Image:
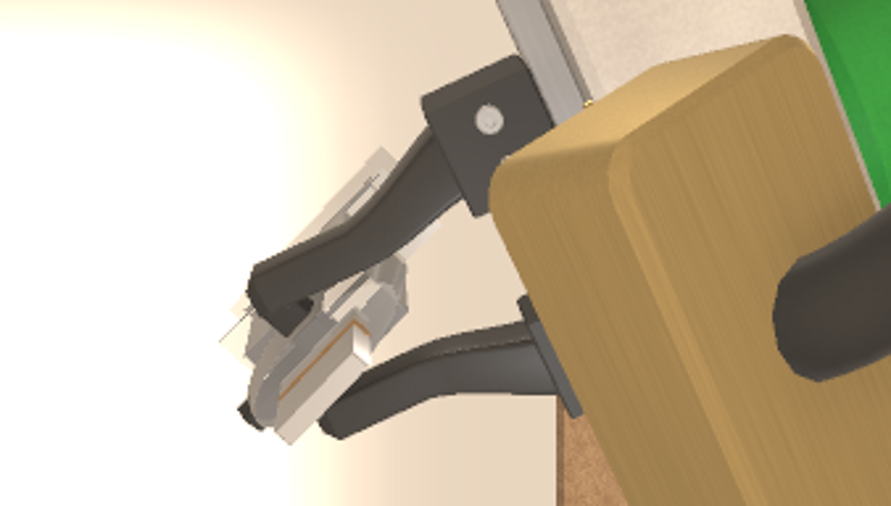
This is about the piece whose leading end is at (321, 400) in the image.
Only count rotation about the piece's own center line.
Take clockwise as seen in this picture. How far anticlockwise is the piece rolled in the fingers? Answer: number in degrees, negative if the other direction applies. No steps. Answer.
21
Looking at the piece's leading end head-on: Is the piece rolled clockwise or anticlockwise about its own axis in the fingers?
Anticlockwise
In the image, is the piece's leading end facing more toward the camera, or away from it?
Toward
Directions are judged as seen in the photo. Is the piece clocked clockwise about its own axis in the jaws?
No
